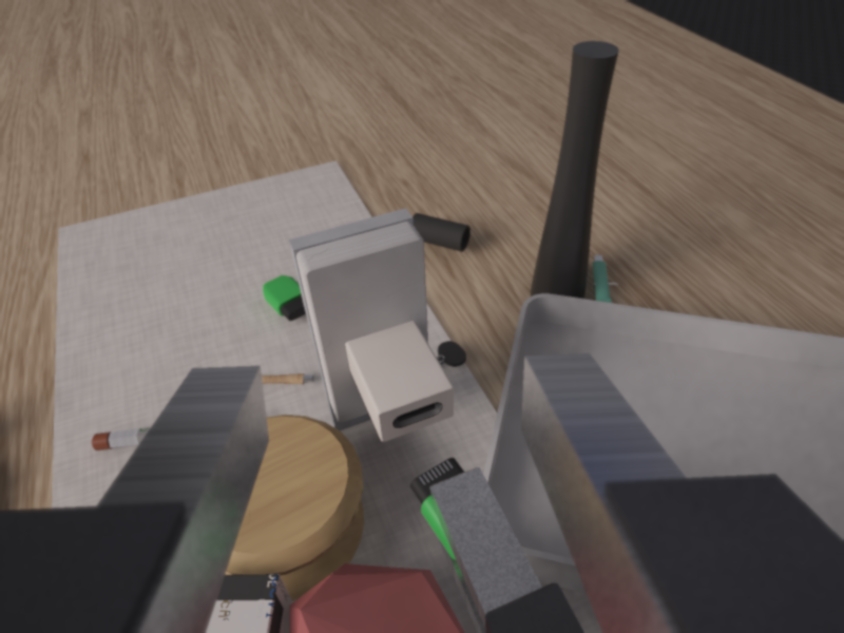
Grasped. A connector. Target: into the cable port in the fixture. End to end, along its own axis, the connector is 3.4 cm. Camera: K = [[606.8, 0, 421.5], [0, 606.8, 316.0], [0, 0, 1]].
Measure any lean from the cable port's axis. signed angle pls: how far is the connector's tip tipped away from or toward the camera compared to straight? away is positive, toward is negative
-7°
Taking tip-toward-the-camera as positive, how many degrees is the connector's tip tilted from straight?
7 degrees
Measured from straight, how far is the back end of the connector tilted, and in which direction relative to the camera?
7°, away from the camera
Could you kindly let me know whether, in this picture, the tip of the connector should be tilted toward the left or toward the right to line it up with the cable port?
The tip should be tilted toward the right.
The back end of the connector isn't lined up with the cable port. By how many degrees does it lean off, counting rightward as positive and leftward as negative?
+9°
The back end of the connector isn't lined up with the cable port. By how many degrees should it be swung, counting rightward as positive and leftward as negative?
-9°
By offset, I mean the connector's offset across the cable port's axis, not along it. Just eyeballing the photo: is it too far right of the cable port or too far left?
It's too far left.
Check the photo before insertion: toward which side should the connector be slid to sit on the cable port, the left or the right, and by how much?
The right, 4.6 mm
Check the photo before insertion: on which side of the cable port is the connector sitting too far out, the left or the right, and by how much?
The left, 4.6 mm
